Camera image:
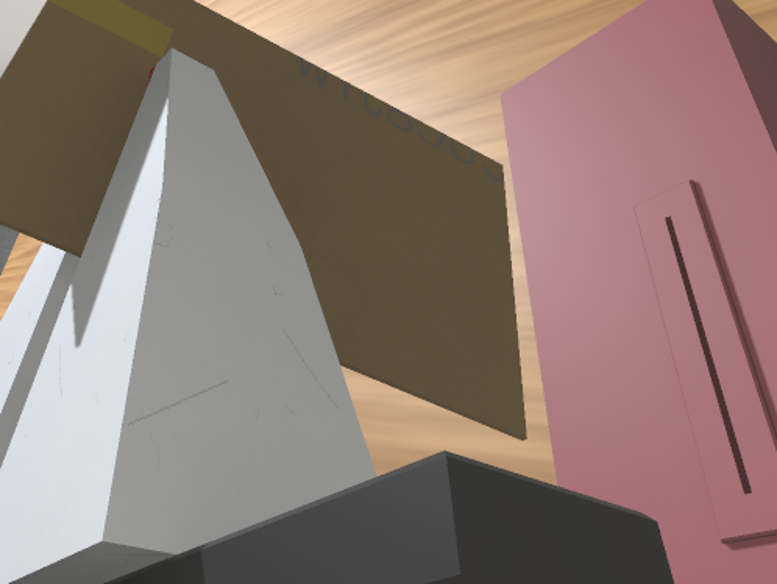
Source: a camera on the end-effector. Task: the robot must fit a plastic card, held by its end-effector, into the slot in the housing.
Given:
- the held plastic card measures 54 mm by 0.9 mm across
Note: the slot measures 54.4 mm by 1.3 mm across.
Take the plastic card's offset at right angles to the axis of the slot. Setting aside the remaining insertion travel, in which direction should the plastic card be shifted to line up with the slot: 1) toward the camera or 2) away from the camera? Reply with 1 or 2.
1
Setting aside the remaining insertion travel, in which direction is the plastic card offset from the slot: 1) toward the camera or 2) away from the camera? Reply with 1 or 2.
2
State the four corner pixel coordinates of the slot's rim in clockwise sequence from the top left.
(665, 222), (671, 219), (750, 486), (742, 488)
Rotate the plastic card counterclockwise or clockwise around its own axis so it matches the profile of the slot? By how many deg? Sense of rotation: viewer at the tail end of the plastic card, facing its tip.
3° clockwise
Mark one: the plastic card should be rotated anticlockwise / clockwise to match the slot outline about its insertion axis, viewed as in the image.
clockwise
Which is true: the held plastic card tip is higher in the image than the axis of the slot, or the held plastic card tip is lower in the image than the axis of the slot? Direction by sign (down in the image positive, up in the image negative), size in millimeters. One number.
8
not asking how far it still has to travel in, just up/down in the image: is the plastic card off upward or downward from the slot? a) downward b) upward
a
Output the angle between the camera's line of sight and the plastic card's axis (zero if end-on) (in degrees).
56
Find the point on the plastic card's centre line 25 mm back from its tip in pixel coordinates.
(388, 223)
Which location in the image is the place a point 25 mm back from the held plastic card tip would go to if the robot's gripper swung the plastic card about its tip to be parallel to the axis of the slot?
(405, 227)
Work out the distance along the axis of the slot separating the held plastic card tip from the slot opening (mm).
44
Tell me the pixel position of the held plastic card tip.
(512, 283)
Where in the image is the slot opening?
(703, 339)
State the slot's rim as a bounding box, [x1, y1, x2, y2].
[665, 219, 750, 488]
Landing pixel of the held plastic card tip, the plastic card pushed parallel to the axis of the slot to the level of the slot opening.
(661, 362)
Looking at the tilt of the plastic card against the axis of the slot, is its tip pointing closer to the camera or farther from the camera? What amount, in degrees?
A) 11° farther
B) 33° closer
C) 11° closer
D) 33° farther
C
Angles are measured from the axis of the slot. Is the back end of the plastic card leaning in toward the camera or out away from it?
away
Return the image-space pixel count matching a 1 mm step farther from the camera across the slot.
5.1
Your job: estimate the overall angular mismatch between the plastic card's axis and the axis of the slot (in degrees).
11
